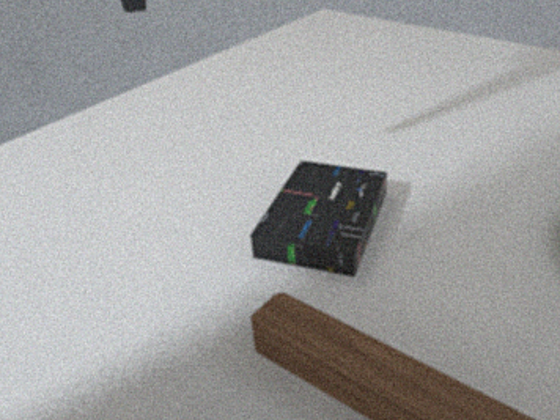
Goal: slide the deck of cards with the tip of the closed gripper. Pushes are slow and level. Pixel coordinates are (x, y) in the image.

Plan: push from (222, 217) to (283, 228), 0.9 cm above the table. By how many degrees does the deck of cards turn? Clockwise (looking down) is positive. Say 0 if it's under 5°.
-14
